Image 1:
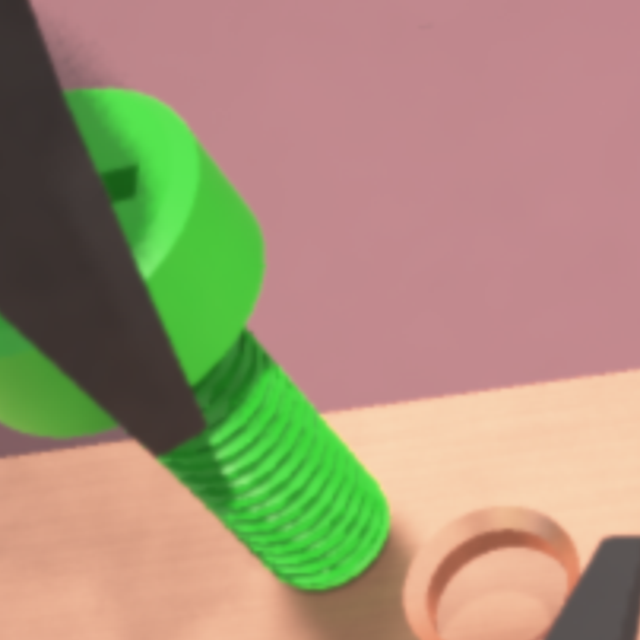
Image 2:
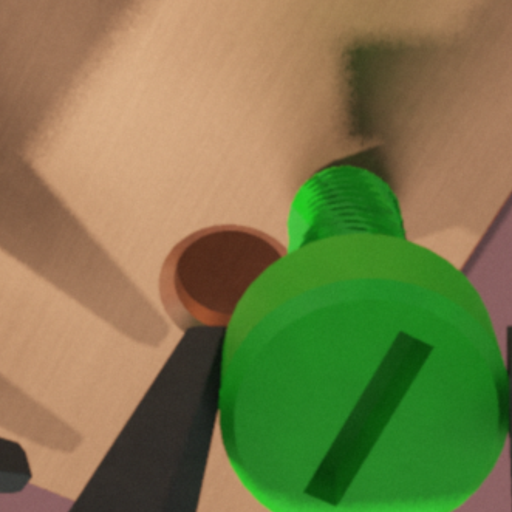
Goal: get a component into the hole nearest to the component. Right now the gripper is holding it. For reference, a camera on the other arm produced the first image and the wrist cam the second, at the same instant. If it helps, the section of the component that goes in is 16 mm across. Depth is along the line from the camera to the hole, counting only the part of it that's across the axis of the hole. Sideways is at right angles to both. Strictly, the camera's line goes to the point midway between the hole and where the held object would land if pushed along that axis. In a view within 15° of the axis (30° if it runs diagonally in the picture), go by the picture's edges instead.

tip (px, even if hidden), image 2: [344, 217]
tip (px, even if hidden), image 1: [329, 532]
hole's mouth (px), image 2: [231, 287]
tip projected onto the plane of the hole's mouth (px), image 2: [344, 210]
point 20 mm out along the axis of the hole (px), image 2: [221, 362]
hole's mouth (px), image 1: [492, 581]
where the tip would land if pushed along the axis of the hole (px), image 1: [336, 542]
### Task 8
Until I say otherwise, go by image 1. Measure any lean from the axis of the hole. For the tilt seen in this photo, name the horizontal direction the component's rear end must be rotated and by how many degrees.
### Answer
Right, 6.7°
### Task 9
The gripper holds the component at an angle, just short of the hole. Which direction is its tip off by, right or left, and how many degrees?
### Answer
Right, 6.7 degrees
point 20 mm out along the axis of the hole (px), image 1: [444, 487]
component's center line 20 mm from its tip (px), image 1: [247, 443]
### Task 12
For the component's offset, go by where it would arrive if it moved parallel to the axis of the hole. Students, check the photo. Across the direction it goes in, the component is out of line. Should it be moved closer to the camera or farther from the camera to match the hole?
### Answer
Closer
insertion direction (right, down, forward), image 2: [-0.07, -0.47, 0.88]
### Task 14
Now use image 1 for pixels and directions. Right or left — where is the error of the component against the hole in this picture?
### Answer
Left
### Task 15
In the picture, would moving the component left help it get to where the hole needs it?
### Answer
No
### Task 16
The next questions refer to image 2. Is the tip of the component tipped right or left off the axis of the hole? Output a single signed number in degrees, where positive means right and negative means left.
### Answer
-1.5
